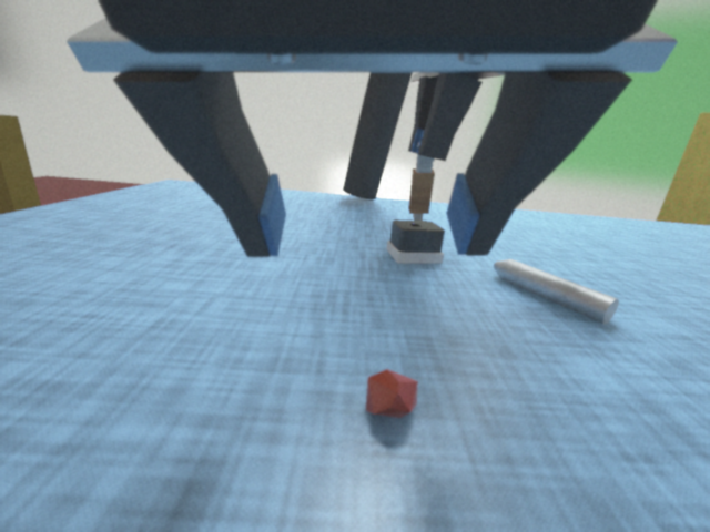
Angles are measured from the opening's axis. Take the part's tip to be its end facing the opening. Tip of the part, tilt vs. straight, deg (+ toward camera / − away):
-18°
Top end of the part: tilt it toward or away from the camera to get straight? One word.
away
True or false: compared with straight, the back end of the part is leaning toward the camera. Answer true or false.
true
